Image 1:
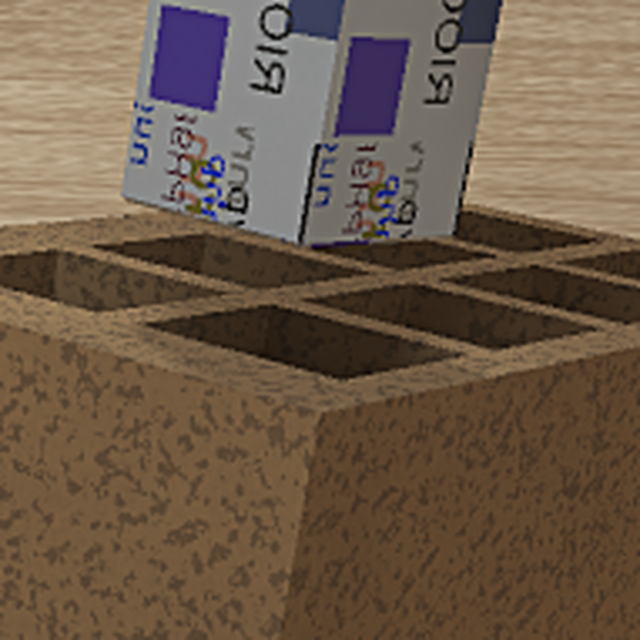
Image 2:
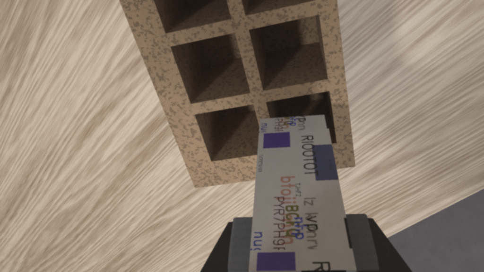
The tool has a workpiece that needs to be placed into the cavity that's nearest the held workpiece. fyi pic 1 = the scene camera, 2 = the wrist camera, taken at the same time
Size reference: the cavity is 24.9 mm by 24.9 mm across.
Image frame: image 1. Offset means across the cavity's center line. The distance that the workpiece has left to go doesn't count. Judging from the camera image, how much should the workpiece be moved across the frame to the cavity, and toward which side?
3.8 mm toward the right

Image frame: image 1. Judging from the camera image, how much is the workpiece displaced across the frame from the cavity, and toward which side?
3.8 mm toward the left

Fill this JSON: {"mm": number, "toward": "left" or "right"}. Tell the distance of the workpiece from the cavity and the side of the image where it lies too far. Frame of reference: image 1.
{"mm": 3.8, "toward": "left"}

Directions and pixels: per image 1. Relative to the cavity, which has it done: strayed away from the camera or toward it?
away

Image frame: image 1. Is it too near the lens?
No
